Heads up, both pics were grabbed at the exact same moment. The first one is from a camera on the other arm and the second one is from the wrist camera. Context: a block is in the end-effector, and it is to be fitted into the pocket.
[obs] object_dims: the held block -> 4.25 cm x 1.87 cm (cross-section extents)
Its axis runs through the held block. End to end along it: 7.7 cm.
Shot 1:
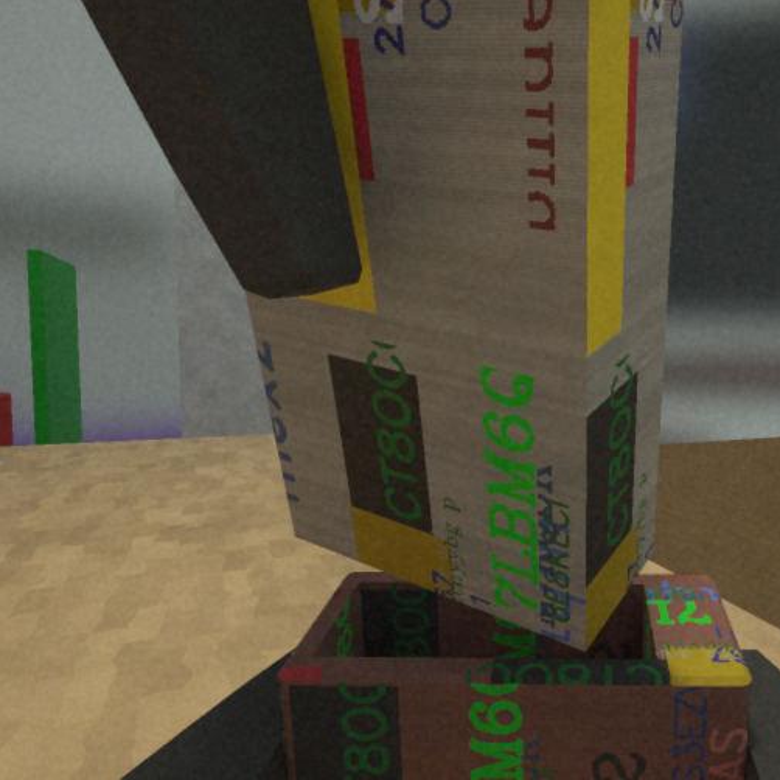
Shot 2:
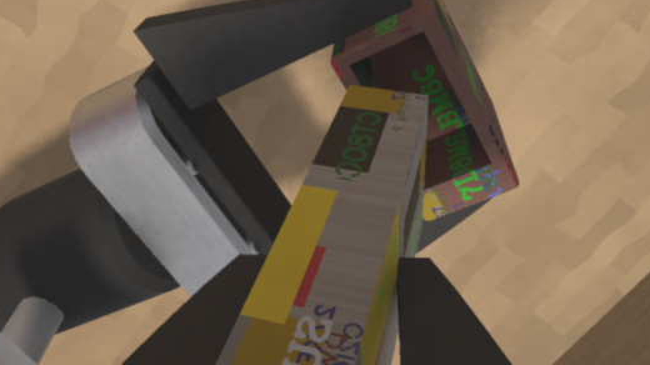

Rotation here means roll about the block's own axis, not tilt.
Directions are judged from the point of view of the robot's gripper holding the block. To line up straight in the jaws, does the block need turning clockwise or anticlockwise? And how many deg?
Clockwise, 0.7°

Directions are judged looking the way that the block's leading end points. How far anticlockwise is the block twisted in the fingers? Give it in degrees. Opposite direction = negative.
0.7

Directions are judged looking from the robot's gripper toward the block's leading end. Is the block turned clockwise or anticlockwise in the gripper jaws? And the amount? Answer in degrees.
Anticlockwise, 0.7°

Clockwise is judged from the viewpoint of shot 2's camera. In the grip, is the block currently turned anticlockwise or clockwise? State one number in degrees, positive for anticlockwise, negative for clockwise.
0.7
